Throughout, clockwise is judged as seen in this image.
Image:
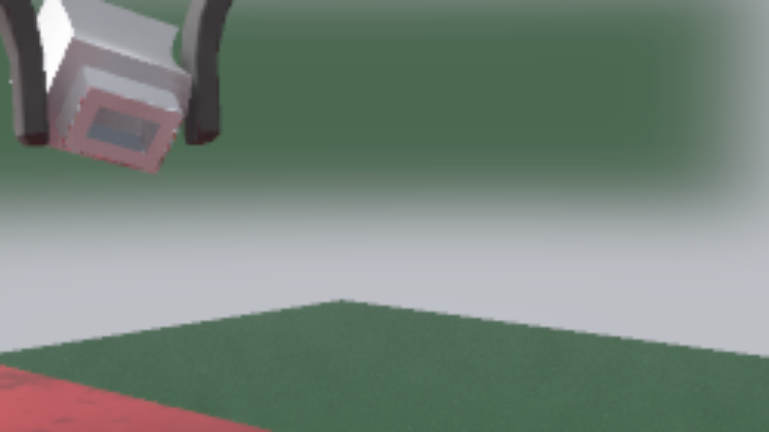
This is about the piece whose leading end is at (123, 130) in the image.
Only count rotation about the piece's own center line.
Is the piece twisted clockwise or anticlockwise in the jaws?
Clockwise
